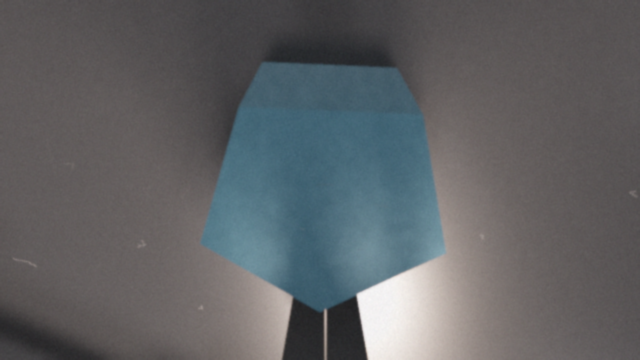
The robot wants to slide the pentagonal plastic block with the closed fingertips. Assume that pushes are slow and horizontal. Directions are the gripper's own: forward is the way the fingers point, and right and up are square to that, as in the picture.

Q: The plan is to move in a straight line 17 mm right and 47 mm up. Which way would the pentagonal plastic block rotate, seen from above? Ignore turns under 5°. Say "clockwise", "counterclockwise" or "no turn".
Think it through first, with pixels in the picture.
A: The push goes from (325, 321) to (395, 189).
In the picture, it goes mostly up.
The center of mass is at (325, 177). Projected to the push's height, it's at (325, 163).
The push's line passes right of the center of mass.
Pushing up, right of the center of mass, turns it counterclockwise.
Answer: counterclockwise

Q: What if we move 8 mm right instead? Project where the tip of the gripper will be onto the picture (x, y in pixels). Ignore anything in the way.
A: (352, 321)
